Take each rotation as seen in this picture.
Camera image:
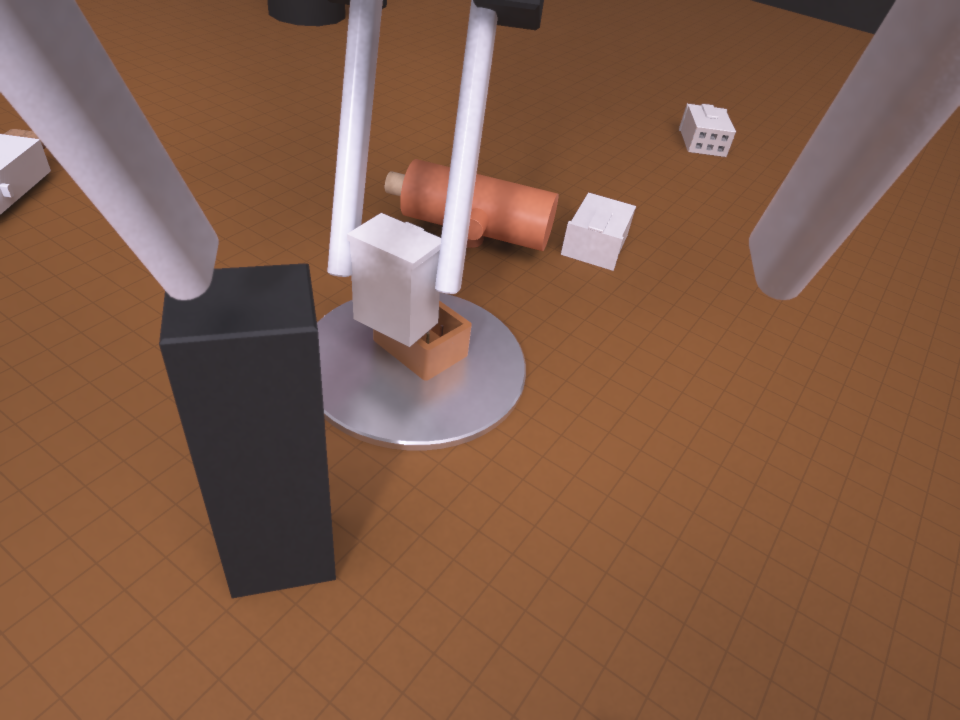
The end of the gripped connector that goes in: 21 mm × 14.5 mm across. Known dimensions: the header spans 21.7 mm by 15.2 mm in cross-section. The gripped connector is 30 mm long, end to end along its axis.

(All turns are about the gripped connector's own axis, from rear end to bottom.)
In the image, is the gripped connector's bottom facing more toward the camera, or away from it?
away

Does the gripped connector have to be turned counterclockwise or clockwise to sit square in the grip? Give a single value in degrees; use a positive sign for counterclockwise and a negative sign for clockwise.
24
